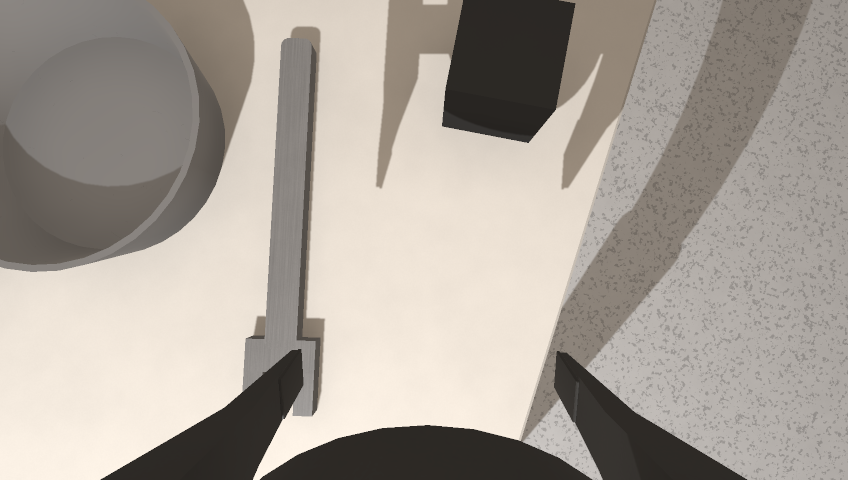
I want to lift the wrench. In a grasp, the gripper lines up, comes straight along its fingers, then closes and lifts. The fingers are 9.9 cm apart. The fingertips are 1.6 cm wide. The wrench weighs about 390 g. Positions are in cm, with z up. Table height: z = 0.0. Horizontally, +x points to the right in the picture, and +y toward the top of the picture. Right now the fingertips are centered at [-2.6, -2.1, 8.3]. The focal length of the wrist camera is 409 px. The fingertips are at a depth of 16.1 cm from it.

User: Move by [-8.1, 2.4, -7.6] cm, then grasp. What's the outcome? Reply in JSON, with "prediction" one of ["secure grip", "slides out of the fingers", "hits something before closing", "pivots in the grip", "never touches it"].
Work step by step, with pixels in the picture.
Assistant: Open fingertips: [205, 292] and [373, 293]
Their height above the table: 0.7 cm
Way in: clear.
The fingers overlap it by 0.6 cm from their tips.
Width at the pads: 1.8 cm
Once gripped, the pads press on it head-on.
Weight: about 390 g
Center of mass: [289, 239]
The pads can hold that.
Answer: {"prediction": "secure grip"}
